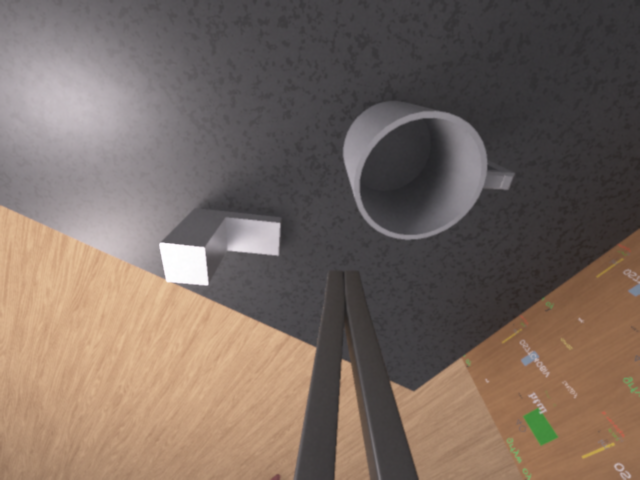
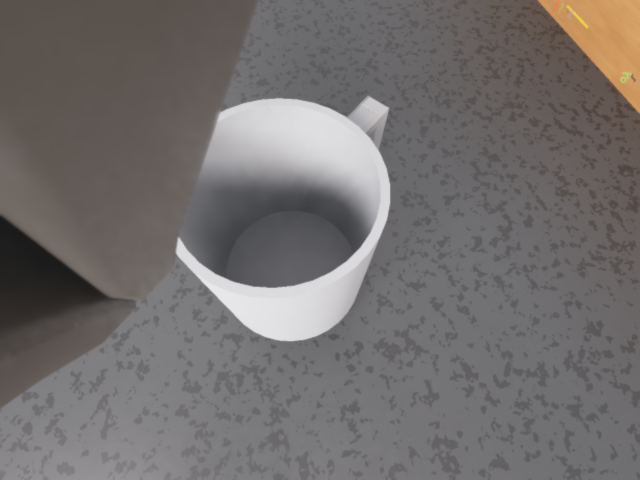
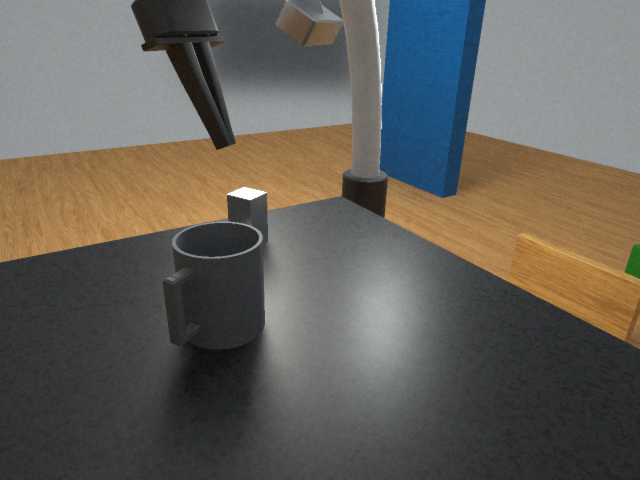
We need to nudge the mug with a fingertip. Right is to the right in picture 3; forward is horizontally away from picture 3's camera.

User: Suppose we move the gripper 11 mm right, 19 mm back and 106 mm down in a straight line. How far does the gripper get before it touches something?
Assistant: About 75 mm
